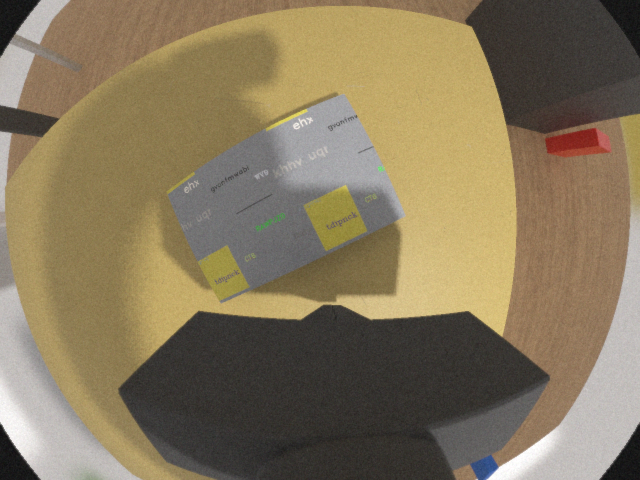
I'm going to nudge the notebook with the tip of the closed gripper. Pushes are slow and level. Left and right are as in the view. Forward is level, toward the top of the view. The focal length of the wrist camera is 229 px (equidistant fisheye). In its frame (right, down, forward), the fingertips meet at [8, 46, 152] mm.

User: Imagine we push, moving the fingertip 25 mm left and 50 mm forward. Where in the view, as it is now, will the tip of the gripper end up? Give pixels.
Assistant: [293, 234]

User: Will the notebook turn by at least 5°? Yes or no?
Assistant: No

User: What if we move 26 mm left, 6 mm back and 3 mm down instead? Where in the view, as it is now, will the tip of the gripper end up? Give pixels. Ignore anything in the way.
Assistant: [295, 313]

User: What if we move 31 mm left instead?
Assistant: [287, 307]

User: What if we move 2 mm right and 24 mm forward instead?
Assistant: [334, 273]
